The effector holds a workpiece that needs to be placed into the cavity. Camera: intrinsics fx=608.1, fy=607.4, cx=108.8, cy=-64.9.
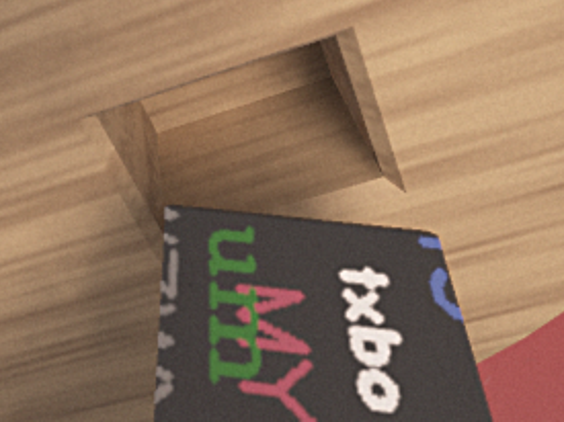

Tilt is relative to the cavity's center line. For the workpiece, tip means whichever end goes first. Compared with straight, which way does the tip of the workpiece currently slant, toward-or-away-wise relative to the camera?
Toward the camera
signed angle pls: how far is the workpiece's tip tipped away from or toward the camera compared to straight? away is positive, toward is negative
-10.9°
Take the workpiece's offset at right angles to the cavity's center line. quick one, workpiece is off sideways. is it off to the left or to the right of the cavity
to the right
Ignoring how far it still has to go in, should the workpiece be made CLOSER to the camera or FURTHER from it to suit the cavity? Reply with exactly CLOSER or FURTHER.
CLOSER
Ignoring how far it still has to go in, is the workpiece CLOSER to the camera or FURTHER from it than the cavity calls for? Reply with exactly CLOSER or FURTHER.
FURTHER
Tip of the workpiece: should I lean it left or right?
Left.
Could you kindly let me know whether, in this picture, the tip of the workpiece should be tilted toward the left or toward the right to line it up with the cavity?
The tip should be tilted toward the left.
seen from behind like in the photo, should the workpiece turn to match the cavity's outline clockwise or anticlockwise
anticlockwise
